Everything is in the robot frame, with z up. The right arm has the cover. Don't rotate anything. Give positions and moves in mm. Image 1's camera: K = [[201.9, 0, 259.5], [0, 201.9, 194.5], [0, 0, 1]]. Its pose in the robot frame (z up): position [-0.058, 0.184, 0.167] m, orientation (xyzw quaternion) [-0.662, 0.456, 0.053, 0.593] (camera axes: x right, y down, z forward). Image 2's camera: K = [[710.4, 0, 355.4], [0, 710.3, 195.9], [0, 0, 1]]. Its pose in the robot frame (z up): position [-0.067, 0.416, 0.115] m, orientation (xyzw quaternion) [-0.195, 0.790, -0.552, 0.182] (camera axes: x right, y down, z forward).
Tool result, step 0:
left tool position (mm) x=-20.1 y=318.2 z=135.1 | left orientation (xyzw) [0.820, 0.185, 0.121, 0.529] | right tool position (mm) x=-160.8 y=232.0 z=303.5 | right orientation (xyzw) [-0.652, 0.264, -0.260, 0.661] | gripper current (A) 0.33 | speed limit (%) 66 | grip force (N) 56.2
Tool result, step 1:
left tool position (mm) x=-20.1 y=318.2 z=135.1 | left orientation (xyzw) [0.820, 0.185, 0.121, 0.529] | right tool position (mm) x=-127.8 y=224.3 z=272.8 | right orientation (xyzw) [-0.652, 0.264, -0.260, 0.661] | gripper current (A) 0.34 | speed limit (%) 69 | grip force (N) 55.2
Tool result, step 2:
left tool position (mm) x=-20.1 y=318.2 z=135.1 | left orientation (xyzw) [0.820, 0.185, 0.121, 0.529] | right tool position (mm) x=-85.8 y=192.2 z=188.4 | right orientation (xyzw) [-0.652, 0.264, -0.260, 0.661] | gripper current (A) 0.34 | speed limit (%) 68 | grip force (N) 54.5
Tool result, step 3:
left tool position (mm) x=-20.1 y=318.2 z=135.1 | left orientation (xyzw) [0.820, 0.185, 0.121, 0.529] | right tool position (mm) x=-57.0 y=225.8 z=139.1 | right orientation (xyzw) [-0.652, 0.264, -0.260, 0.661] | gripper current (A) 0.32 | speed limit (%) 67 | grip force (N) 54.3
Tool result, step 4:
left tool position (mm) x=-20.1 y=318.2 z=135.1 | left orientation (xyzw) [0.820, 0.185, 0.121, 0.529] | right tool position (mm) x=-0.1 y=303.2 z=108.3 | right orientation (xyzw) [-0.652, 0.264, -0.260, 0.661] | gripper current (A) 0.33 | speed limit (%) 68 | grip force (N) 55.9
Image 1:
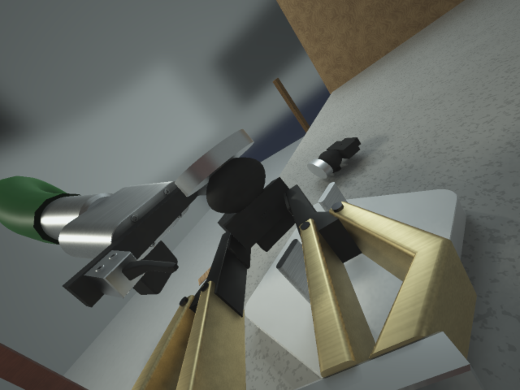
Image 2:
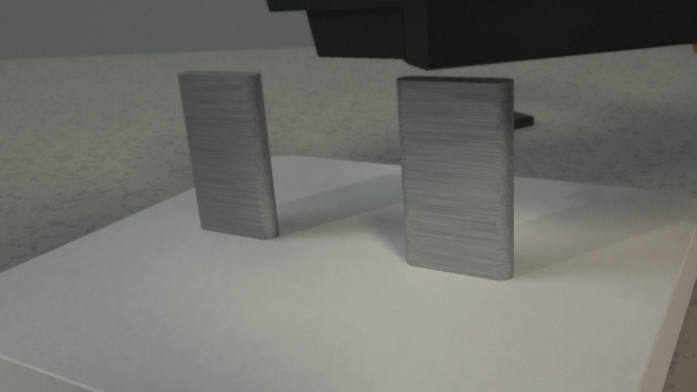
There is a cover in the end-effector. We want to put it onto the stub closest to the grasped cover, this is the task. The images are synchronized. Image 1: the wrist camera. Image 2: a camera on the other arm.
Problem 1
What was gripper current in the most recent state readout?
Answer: 0.33 A
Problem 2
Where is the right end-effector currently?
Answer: x=-0.1 y=303.2 z=108.3
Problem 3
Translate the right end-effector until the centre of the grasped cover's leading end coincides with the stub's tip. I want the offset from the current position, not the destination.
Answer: x=-8.6 y=-7.9 z=-7.2
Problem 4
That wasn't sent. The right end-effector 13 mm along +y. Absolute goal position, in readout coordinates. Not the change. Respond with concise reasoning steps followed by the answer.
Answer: Now at x=-0.1 y=303.2 z=108.3
Move by x=0.0 y=13.0 z=0.0
x: -0.1 + 0.0 = -0.1
y: 303.2 + 13.0 = 316.2
z: 108.3 + 0.0 = 108.3
=> x=-0.1 y=316.2 z=108.3
